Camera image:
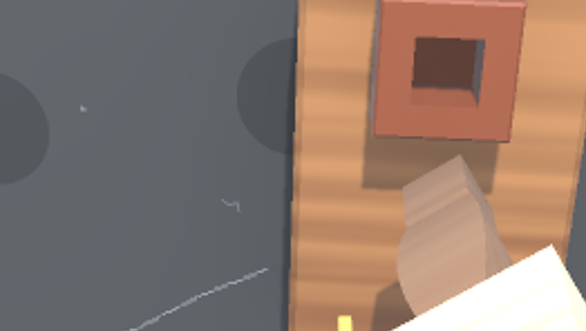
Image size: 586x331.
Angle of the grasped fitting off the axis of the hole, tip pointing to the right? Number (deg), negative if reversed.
1
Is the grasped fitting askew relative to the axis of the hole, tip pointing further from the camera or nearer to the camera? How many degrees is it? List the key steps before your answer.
If it were straight, the grasped fitting would be seen about 23° from end-on
It's seen about 20° from end-on
Its back end leans 23 - 20 = 3° nearer to the camera, so its tip points further from the camera
Answer: 3° further
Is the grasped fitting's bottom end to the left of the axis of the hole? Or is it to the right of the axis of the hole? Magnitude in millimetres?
3.0 mm left
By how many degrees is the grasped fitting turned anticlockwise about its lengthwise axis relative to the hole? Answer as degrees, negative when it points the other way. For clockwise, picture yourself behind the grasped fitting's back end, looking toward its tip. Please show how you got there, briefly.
Across its tip, its midline runs from [418, 212] to [476, 180]
Matched to the hole, that would run from [414, 195] to [480, 198]
So it's rolled about 34° anticlockwise
Answer: 34
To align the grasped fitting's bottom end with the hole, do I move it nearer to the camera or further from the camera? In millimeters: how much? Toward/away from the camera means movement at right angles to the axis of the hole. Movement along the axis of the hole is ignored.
11.1 mm nearer
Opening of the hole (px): [447, 72]
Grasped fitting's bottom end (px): [447, 196]
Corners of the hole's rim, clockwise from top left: [415, 36], [485, 39], [478, 108], [410, 104]
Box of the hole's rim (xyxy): [410, 36, 485, 108]
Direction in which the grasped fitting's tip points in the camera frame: [0.03, -0.48, 0.88]
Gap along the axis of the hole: 9.1 mm
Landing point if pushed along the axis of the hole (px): [441, 167]
